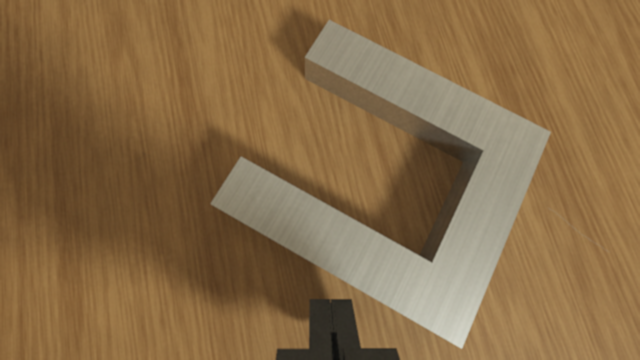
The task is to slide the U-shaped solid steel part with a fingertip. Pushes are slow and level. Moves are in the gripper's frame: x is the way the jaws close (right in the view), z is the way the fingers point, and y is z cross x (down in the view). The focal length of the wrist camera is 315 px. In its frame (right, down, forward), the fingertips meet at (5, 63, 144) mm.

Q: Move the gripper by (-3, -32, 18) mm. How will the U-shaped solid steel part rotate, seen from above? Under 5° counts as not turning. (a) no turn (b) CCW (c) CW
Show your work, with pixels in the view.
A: The push goes from (329, 318) to (323, 236).
In the view, it goes mostly up.
The center of mass is at (400, 180).
The push's line passes left of the center of mass.
Pushing up, left of the center of mass, turns it clockwise.
Answer: c
